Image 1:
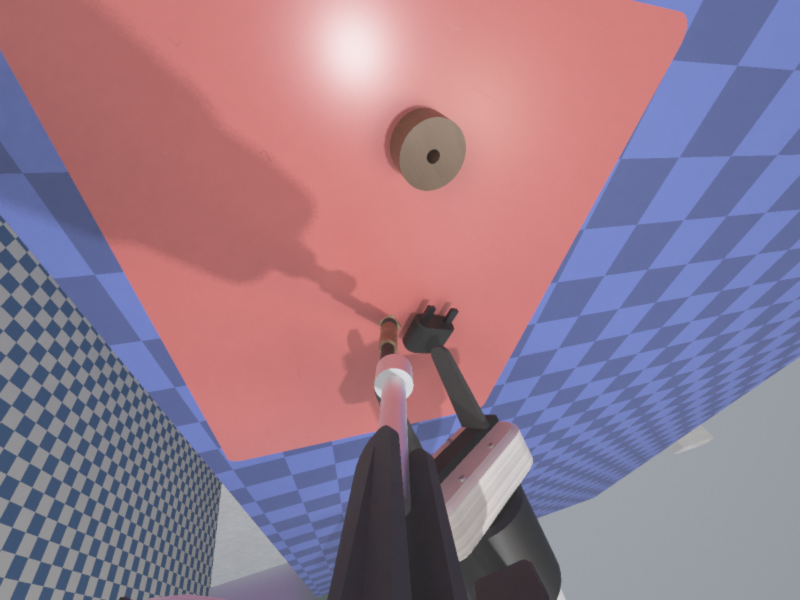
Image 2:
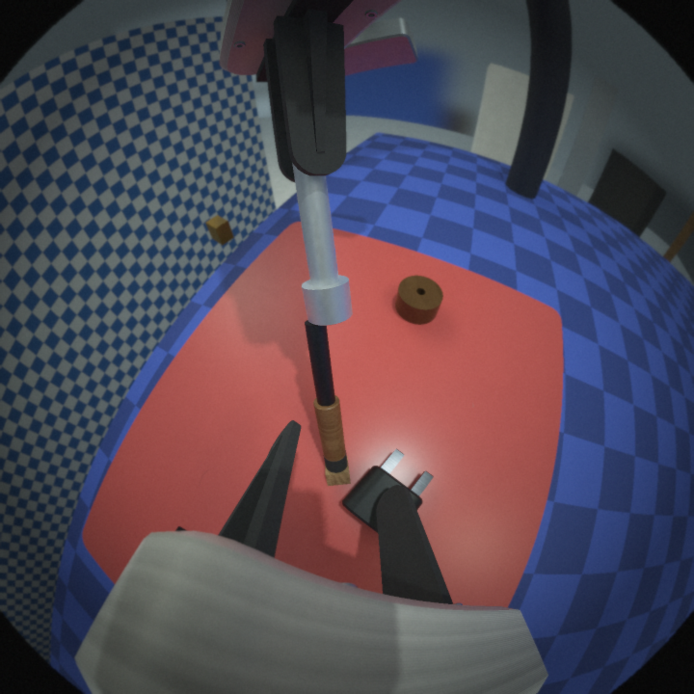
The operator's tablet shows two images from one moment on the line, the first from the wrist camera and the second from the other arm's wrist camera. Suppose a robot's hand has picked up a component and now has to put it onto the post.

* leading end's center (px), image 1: x=394, y=369
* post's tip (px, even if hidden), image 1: x=386, y=378
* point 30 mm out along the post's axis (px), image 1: x=384, y=410
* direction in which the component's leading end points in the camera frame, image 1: [-0.01, -0.30, 0.95]
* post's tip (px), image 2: x=315, y=321
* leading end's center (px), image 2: x=330, y=315
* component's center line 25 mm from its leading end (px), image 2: x=321, y=257
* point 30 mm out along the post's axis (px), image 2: x=306, y=248
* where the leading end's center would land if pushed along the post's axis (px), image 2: x=330, y=317
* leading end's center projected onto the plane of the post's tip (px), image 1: x=394, y=369
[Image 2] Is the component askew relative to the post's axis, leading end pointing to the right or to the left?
right
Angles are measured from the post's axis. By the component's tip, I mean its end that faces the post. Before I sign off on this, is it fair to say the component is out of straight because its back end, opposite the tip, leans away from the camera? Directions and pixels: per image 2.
No
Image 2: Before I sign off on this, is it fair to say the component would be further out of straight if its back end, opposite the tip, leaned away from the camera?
No
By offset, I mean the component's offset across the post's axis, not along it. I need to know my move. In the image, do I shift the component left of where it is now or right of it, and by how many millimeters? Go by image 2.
Left of it, 6.4 mm
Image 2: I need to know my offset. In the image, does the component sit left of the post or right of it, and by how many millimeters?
Right of it, 6.4 mm
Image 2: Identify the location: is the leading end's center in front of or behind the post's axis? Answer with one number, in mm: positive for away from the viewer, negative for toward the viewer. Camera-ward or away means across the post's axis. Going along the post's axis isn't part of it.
2.4
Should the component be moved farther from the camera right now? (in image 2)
No
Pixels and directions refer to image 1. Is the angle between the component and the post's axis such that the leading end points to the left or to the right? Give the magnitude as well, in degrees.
0.3° right
